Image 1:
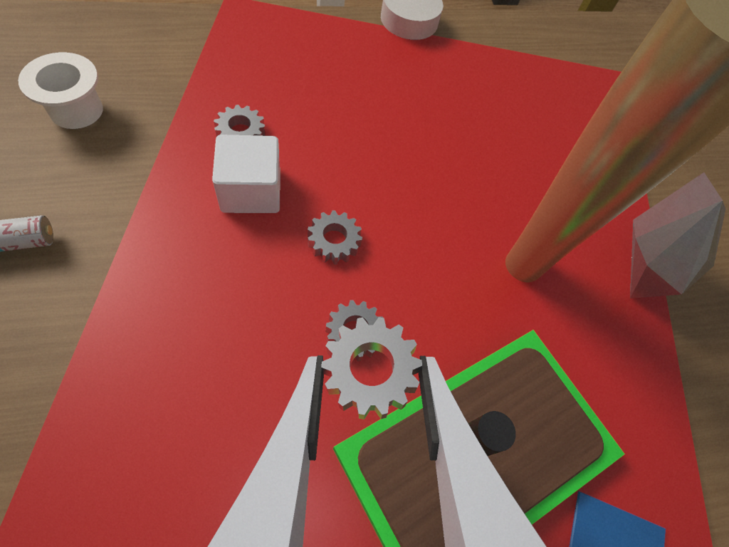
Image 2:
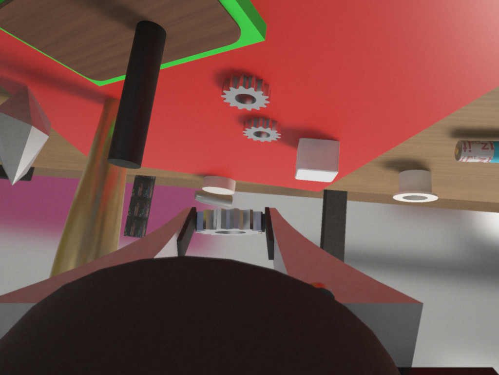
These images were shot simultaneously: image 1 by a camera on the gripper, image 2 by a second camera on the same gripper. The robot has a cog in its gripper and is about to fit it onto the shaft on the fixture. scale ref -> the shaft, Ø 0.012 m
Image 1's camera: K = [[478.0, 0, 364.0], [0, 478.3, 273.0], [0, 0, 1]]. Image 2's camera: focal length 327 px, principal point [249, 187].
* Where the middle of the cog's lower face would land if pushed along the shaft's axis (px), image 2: [234, 184]
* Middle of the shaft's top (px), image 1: [497, 430]
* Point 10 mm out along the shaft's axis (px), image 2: [118, 190]
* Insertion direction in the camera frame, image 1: [-0.12, 0.45, 0.89]
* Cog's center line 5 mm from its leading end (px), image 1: [371, 365]
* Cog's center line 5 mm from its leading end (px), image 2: [230, 226]
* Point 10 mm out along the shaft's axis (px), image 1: [509, 425]

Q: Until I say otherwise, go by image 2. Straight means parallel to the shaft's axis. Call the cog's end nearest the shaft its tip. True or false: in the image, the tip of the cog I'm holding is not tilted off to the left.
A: False

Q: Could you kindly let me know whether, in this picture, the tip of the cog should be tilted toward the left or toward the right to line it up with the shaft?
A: The tip should be tilted toward the right.
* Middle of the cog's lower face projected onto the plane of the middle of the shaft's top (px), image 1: [366, 381]

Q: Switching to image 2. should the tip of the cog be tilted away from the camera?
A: no

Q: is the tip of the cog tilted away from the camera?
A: yes
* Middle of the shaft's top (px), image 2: [124, 164]
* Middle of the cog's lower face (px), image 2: [230, 214]
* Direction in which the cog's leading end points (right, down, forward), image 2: [0.00, -0.97, 0.23]
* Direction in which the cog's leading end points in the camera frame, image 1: [-0.01, 0.44, 0.90]

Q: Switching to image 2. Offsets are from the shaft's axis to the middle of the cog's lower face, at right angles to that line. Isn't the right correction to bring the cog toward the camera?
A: Yes

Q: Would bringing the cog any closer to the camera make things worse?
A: No
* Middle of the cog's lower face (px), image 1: [371, 370]

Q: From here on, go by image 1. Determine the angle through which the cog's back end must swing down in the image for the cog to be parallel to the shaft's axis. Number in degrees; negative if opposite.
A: -1
